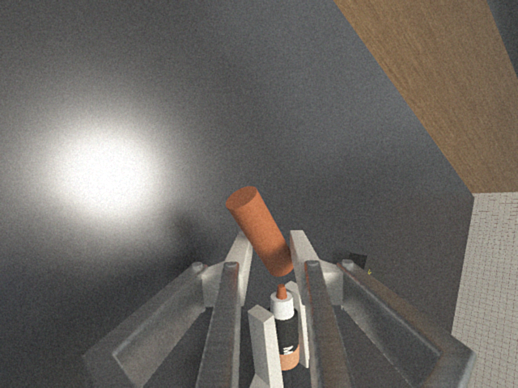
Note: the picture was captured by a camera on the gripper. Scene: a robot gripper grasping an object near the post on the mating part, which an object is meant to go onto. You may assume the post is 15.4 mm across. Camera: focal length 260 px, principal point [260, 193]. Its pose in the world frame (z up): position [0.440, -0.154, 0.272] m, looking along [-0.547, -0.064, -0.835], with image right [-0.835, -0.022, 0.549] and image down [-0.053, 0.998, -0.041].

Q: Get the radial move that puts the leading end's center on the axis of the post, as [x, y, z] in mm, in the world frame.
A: [2.1, 0.7, 1.9]
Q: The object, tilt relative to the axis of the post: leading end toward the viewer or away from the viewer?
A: away
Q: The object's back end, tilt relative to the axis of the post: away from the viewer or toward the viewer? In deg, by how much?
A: 25 degrees toward
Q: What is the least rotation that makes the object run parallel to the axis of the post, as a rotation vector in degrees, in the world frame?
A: [6, -4, -32]
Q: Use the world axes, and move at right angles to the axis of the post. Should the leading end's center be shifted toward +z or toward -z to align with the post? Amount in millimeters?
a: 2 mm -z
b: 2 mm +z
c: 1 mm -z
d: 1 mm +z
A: b
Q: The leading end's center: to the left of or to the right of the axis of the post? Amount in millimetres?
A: 1 mm right
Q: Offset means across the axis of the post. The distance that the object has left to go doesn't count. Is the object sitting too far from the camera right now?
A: Yes
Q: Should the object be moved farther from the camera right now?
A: No
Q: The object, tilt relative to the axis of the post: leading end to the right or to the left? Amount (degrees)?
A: 21 degrees right
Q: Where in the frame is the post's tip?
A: [281, 285]
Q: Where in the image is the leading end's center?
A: [281, 264]
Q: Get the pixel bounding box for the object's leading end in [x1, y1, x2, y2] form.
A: [268, 253, 295, 276]
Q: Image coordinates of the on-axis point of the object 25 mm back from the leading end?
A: [265, 238]
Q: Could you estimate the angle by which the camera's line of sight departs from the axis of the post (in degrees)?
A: 61
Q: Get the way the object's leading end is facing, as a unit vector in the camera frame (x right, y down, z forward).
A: [0.42, 0.76, 0.49]
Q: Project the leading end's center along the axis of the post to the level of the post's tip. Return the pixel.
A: [282, 283]
